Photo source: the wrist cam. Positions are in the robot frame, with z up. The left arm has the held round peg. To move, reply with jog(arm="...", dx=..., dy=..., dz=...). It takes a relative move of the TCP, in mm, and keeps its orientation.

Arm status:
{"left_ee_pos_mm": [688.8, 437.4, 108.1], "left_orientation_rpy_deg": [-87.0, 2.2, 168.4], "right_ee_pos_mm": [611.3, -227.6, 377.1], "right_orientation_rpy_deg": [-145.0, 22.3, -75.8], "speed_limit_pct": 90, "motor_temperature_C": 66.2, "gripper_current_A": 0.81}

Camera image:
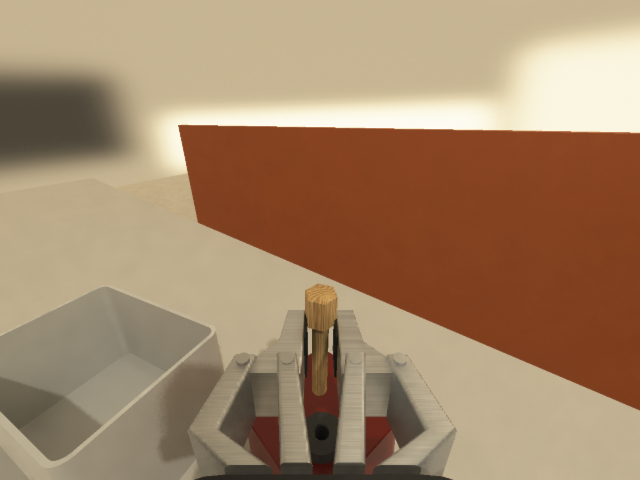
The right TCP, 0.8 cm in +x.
jog(arm="right", dx=8.0, dy=0.0, dz=0.0)
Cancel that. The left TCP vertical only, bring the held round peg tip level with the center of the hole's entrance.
jog(arm="left", dx=0.0, dy=0.0, dz=-31.7)
